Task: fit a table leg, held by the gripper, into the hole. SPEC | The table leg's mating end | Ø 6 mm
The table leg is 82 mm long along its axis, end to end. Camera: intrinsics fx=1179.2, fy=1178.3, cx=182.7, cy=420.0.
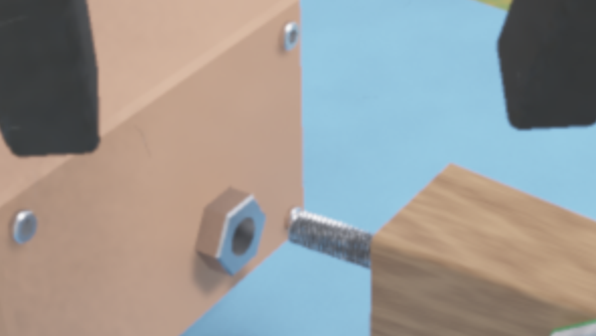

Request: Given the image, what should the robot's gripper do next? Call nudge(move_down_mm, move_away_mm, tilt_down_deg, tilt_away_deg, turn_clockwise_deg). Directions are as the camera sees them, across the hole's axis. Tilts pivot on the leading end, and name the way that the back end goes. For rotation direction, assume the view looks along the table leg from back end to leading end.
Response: nudge(4.6, -6.1, 1, 1, 0)
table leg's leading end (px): [296, 226]
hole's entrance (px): [243, 236]
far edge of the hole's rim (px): [253, 240]
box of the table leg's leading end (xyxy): [287, 210, 305, 243]
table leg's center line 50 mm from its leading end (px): [575, 318]
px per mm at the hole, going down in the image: 6.0
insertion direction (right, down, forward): [-0.79, -0.37, 0.49]
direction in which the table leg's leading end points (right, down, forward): [-0.78, -0.36, 0.51]
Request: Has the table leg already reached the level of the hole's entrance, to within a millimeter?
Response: no
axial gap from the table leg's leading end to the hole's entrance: 0.006 m
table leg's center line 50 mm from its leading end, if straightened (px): [575, 323]
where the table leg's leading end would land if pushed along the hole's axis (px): [269, 217]
